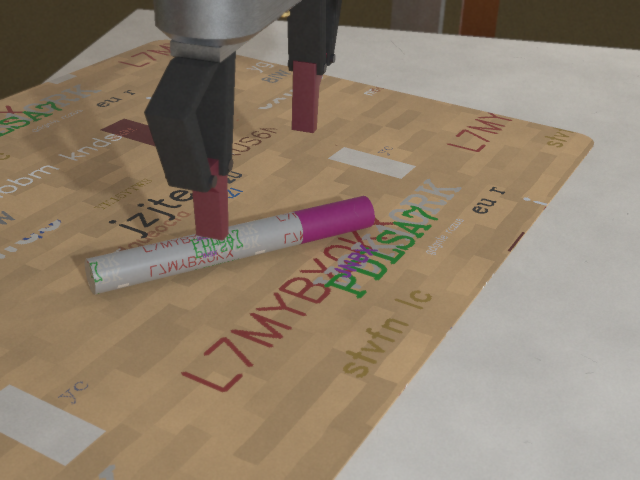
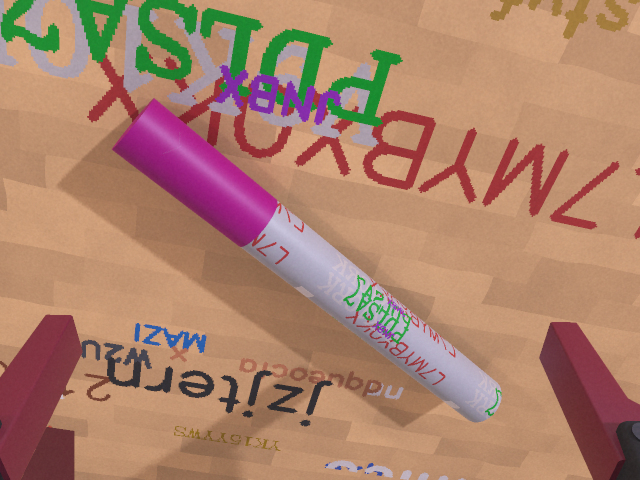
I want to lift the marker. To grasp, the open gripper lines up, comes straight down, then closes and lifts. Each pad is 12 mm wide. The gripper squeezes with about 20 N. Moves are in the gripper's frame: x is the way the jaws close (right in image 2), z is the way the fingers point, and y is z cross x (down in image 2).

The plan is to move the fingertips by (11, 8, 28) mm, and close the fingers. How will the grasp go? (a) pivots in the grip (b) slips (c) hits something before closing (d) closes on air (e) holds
b

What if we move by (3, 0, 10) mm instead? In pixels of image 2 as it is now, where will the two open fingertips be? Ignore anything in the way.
(106, 305) and (544, 311)

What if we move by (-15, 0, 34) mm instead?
(67, 249) and (453, 255)

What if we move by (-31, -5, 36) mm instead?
(7, 230) and (395, 236)

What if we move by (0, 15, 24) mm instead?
(119, 313) and (504, 319)

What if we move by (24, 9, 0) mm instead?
(185, 363) and (633, 370)

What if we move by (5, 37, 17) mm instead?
(141, 388) and (512, 393)
